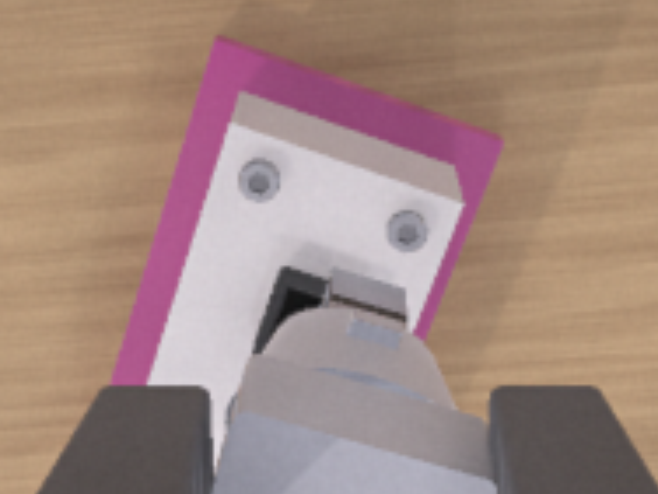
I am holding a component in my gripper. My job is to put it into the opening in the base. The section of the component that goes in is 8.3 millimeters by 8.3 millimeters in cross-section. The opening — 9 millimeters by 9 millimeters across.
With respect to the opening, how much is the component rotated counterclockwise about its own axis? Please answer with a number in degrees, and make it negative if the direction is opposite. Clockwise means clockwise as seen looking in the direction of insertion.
3
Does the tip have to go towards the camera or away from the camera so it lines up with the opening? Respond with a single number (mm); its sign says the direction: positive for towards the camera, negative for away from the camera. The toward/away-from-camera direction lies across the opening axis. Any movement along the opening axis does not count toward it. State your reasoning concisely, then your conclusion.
Tip at (358, 308), opening at (311, 330)
Gap along the axis ≈ 20.6 mm
Pushed straight in, it lands at (357, 250)
Its miss has a component of 81.5 px towards the camera
Scale that way ≈ 7.57 px/mm
Offset = 81.5 / 7.57 = 10.8 mm
Answer: -10.8
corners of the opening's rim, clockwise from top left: (288, 288), (356, 310), (332, 372), (266, 351)
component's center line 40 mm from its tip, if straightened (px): (361, 469)
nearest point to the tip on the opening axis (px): (306, 395)
